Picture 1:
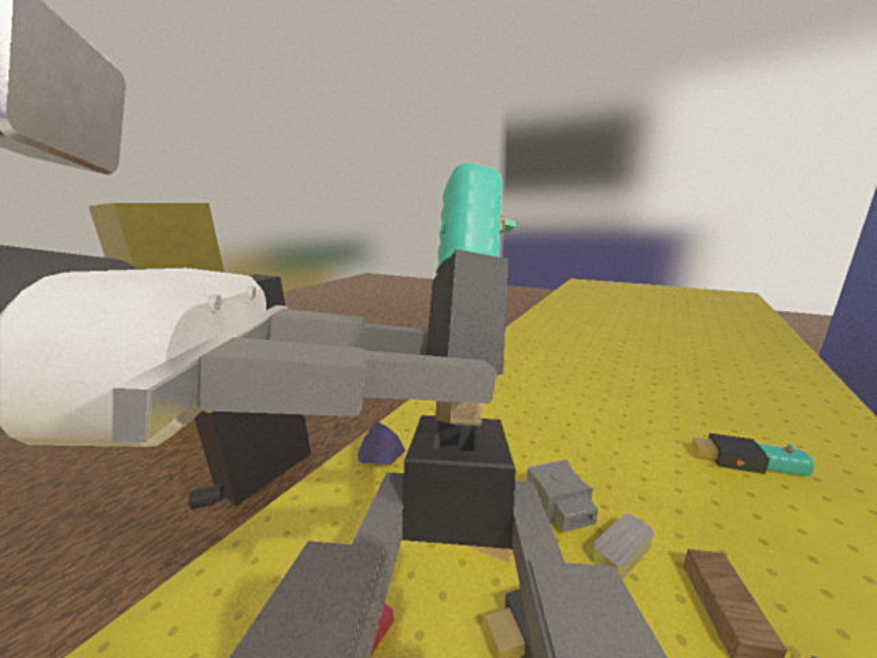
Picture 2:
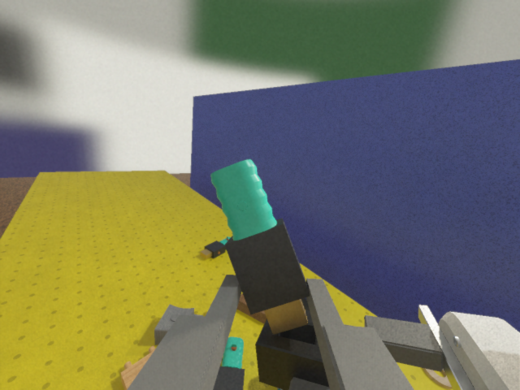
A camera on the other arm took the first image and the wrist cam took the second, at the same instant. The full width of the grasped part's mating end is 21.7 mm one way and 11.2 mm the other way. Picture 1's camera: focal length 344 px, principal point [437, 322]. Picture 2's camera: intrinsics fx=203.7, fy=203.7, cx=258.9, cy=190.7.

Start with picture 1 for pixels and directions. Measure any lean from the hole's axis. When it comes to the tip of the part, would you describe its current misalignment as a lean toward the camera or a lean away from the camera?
Toward
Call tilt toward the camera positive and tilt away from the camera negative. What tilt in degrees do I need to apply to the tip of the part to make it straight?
-17°
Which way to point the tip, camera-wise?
Away from the camera.
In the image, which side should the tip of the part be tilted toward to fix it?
Right
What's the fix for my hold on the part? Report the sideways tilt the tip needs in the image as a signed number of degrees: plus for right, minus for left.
2°
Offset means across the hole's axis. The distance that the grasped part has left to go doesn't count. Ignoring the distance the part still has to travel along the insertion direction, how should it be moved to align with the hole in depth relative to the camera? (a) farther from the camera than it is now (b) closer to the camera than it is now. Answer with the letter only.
b
